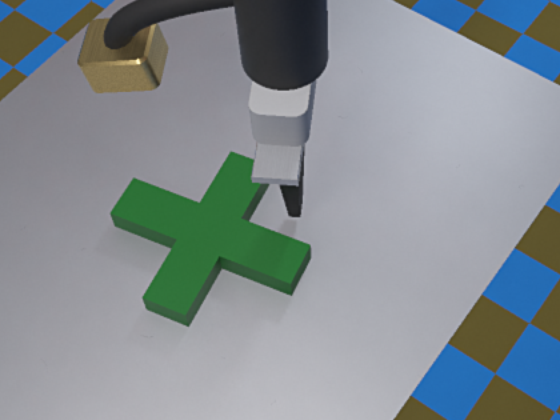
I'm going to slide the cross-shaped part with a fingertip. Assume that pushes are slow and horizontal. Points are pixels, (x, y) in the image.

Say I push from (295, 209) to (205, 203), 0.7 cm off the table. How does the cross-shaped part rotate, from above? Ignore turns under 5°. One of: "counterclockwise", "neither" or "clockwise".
counterclockwise
